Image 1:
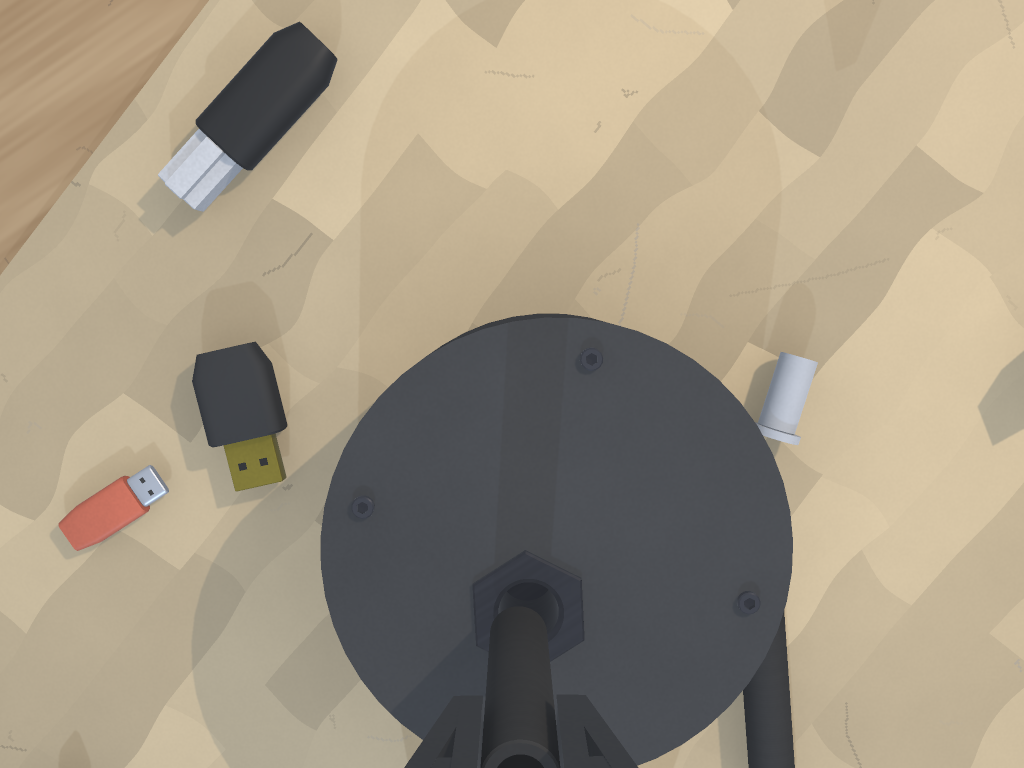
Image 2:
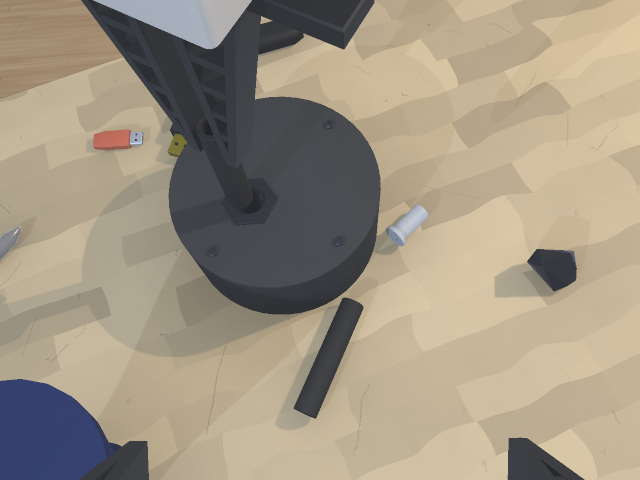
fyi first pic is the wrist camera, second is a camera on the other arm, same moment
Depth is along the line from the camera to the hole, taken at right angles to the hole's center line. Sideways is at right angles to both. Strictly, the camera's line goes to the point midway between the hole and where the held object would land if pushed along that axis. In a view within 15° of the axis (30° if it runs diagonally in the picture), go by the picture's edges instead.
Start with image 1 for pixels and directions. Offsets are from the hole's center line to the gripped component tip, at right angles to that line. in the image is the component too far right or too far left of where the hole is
too far left
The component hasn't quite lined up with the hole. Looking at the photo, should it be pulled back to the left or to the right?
It should be pulled back to the right.
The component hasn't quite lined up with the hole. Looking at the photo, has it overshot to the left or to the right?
It has overshot to the left.
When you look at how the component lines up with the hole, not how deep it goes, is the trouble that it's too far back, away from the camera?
Yes
